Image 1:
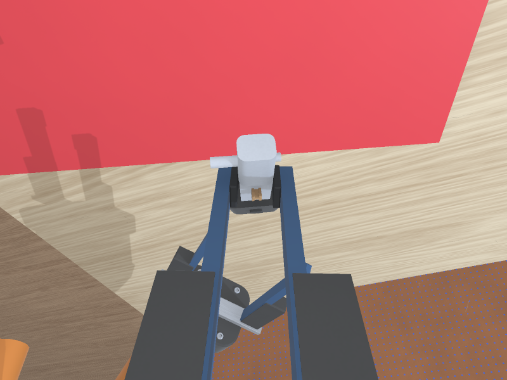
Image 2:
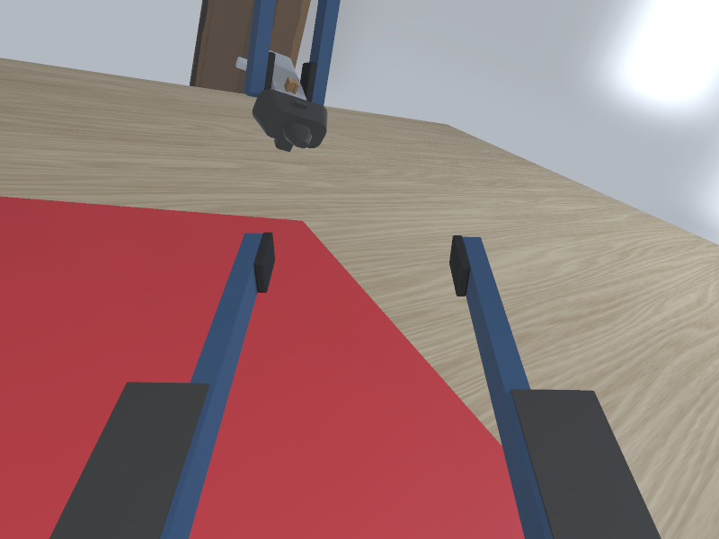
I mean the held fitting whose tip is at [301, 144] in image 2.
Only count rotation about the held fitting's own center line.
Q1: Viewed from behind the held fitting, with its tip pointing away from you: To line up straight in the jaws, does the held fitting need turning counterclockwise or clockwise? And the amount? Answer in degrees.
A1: 6° clockwise

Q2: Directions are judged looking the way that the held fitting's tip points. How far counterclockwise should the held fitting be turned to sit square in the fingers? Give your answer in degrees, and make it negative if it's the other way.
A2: -6

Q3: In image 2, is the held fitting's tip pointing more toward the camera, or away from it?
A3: Toward
